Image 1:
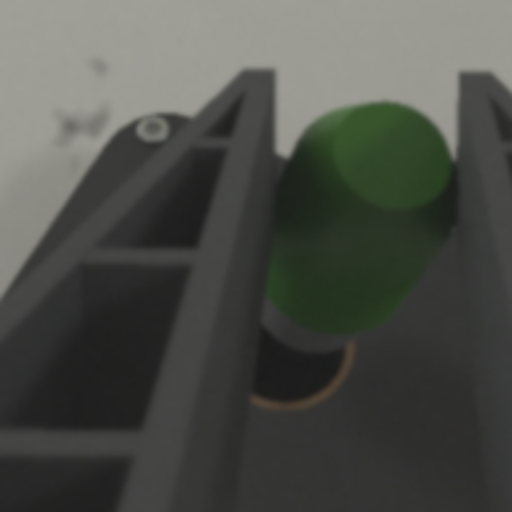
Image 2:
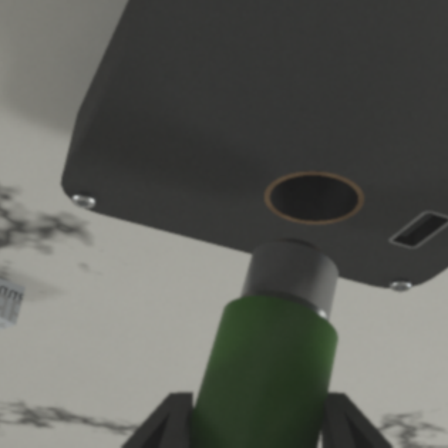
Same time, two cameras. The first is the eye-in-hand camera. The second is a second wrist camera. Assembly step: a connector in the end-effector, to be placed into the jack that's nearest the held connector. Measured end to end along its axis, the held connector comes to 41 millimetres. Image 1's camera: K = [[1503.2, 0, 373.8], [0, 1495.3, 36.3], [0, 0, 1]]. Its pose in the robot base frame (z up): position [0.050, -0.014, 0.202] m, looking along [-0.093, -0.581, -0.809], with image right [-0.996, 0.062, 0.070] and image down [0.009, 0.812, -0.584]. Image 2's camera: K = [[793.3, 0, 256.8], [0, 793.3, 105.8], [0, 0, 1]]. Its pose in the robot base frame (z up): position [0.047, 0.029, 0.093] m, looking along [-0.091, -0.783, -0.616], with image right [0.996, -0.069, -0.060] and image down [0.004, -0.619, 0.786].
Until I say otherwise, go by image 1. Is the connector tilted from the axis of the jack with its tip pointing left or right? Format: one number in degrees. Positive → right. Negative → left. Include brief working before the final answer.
Tip at (308, 300)
30 mm back along its center line: (366, 200)
If it were straight, that would be at (318, 182)
The difference has a component of 49.2 px right
At about 8.96 px/mm, that's 49.2 / 8.96 = 5.5 mm
Its back end leans asin(5.5 / 30) = 11° that way, so its tip points left
Answer: -11

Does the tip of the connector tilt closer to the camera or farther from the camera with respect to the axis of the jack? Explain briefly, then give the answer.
Tip at (308, 300)
30 mm back along its center line: (366, 200)
If it were straight, that would be at (318, 182)
The difference has a component of 11.8 px closer to the camera
At about 7.77 px/mm, that's 11.8 / 7.77 = 1.5 mm
Its back end leans asin(1.5 / 30) = 3° that way, so its tip points farther from the camera
Answer: farther

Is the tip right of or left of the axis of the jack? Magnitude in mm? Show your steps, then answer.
Tip at (308, 300), jack at (285, 344)
Gap along the axis ≈ 11.2 mm
Pushed straight in, it lands at (305, 337)
Its miss has a component of 20.1 px right
Scale that way ≈ 7.5 px/mm
Offset = 20.1 / 7.5 = 2.7 mm
Answer: right, 2.7 mm
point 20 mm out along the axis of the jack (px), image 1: (288, 276)
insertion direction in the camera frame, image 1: [-0.07, 0.58, 0.81]
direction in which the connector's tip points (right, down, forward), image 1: [-0.25, 0.52, 0.82]
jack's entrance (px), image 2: (313, 198)
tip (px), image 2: (297, 255)
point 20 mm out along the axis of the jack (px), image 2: (312, 300)
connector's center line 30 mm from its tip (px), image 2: (256, 421)
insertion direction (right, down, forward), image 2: [0.06, -0.79, 0.62]
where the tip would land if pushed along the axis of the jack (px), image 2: (299, 201)

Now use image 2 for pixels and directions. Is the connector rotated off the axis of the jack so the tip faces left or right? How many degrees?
right, 10°

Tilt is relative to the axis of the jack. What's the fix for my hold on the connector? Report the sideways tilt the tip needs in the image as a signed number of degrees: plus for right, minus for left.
-10°
